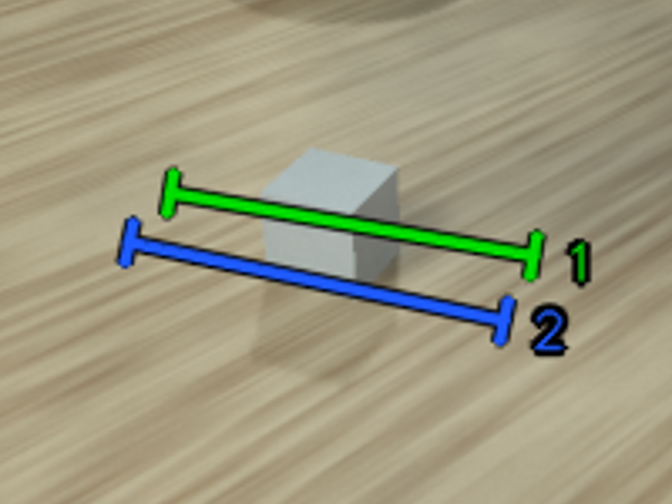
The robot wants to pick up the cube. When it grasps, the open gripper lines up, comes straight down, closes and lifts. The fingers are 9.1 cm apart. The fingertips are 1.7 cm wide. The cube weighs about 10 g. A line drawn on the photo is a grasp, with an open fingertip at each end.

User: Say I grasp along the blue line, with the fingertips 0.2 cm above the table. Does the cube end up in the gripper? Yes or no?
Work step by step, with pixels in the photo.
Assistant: Open fingertips: (129, 242) and (504, 320)
Way in: clear.
The fingers overlap it by 2.0 cm from their tips.
Width at the pads: 2.1 cm
Once gripped, the pads press on it head-on.
Weight: about 10 g
Center of mass: (332, 222), 0.9 cm horizontally from the middle of where it's gripped
The pads can hold that.
Answer: Yes
